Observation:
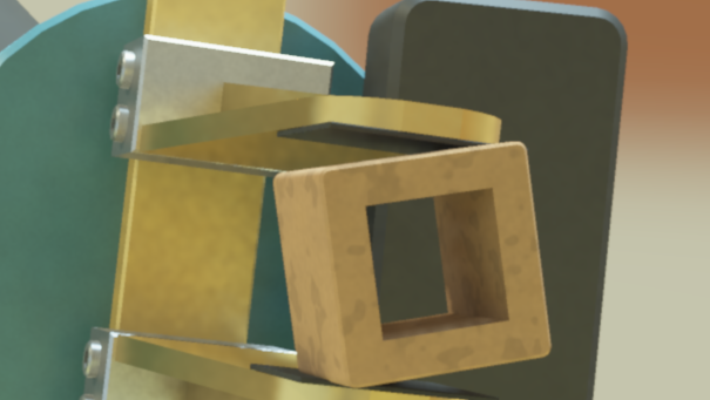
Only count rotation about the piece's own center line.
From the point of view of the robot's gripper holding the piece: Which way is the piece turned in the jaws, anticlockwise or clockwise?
clockwise
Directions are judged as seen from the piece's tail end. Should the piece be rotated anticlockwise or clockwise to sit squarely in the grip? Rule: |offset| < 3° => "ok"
anticlockwise
